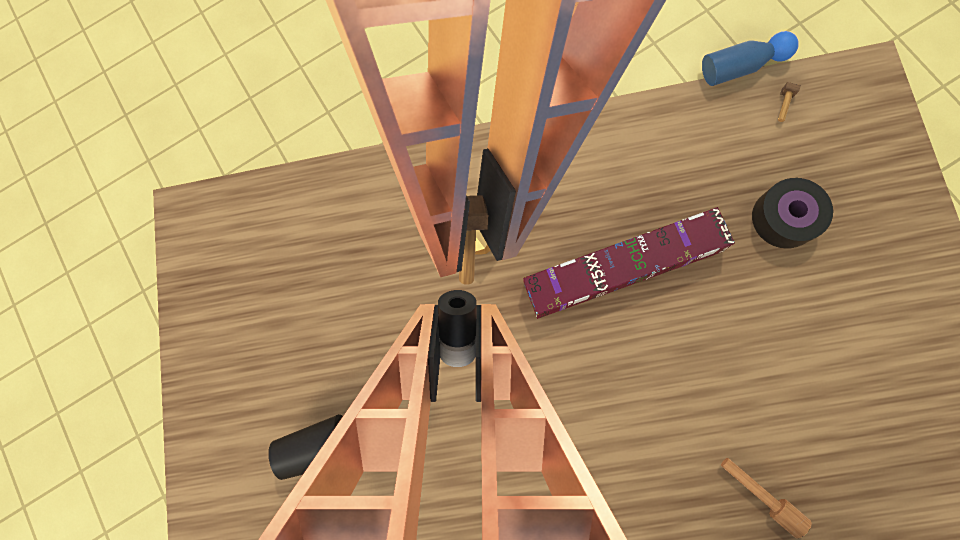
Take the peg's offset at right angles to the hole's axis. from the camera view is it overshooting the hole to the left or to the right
to the right
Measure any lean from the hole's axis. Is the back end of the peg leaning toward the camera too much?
Yes
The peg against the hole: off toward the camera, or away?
away
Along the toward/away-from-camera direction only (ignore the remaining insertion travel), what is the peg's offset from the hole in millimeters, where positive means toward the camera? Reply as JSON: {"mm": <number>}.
{"mm": -3.1}
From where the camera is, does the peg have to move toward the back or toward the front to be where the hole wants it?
front
